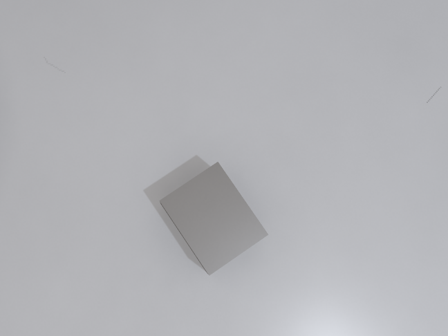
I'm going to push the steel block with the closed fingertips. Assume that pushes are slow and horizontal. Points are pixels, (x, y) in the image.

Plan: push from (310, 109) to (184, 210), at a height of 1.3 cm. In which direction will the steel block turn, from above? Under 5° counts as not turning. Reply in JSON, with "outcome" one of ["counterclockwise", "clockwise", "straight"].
{"outcome": "counterclockwise"}
